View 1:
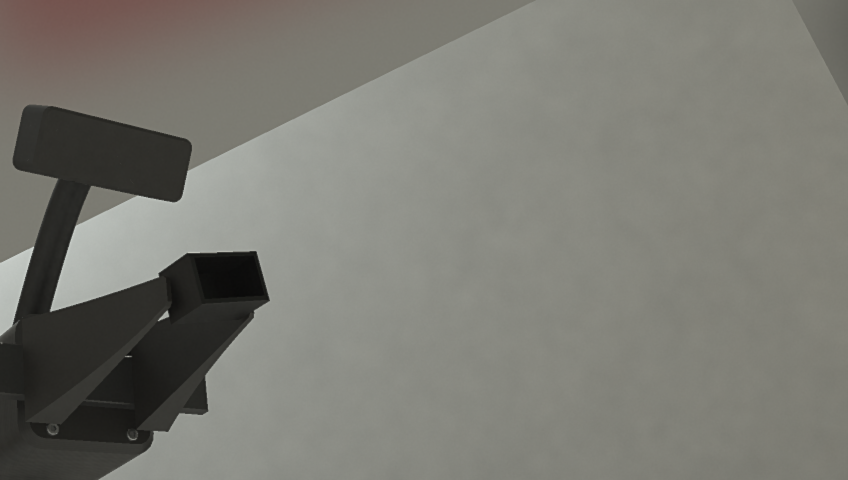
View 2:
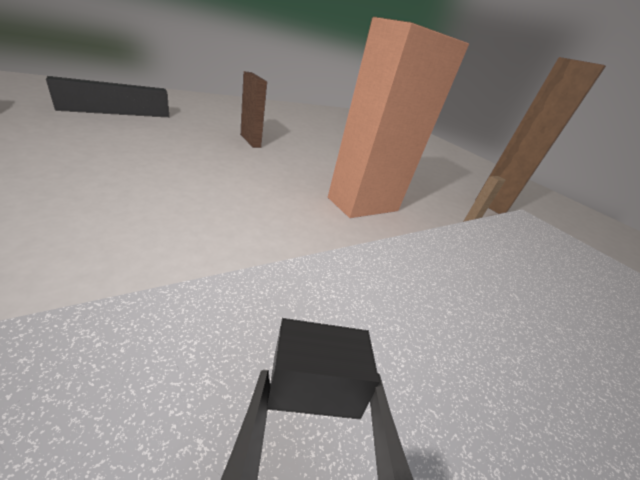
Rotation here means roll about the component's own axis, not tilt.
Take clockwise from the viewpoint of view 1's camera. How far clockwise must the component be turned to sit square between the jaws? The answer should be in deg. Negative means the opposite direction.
11

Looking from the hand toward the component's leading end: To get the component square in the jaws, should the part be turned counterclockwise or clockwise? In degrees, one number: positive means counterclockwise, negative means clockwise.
11

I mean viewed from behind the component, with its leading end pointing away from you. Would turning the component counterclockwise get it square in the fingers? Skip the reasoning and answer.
yes

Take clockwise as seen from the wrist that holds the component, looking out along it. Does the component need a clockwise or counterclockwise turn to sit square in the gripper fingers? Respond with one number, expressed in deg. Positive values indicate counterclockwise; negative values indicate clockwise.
11
